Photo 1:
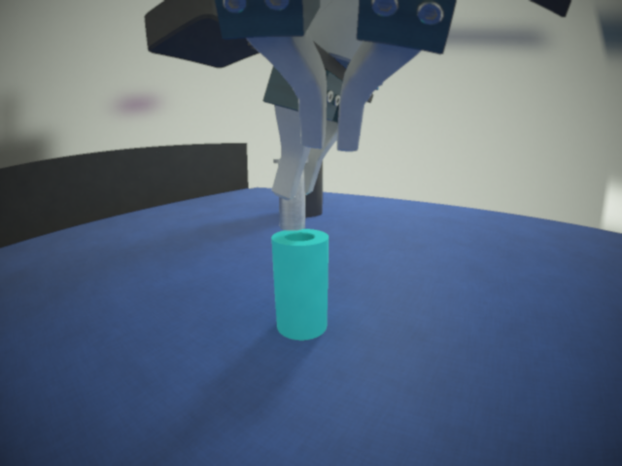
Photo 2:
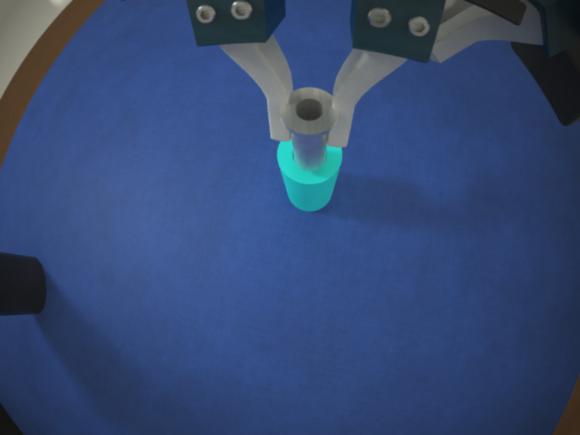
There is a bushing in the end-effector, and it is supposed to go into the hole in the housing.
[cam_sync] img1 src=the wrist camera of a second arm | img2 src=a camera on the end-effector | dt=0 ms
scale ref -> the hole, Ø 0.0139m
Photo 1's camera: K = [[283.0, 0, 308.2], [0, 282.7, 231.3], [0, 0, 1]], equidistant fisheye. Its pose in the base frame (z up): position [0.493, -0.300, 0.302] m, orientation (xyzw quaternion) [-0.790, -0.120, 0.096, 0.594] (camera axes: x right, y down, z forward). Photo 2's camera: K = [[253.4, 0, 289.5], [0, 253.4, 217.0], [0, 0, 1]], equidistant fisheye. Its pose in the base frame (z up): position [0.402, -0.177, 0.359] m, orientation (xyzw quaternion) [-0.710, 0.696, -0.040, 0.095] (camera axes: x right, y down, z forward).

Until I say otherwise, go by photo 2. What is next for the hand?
Move the bushing 4 mm farther from the camera. Then slide it straight in.
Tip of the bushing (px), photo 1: (292, 227)
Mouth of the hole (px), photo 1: (300, 236)
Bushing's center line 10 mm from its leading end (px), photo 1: (292, 207)
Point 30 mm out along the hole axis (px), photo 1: (299, 174)
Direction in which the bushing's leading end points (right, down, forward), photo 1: [0.01, 0.96, 0.28]
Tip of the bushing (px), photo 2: (309, 157)
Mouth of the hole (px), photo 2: (309, 153)
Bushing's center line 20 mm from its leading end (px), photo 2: (309, 132)
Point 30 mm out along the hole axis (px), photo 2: (309, 113)
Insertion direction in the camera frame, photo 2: [0.07, 0.19, 0.98]
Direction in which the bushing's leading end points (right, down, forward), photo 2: [0.07, 0.19, 0.98]
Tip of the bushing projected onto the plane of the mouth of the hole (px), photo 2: (309, 161)
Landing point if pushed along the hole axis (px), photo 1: (292, 235)
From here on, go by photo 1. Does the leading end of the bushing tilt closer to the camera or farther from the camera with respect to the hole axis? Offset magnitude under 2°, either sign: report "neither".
neither
